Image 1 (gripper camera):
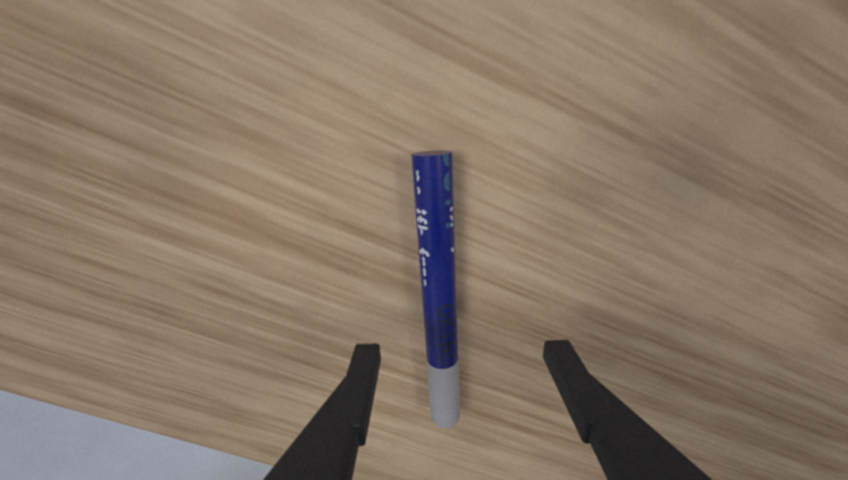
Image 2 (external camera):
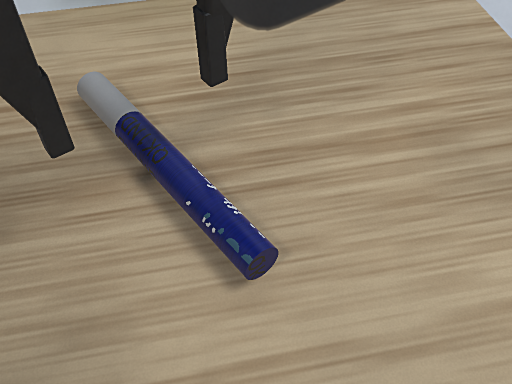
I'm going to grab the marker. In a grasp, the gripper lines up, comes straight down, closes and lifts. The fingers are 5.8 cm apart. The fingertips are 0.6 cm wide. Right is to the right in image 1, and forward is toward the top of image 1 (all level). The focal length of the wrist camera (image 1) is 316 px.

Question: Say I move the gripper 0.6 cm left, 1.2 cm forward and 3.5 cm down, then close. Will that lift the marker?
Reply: Yes
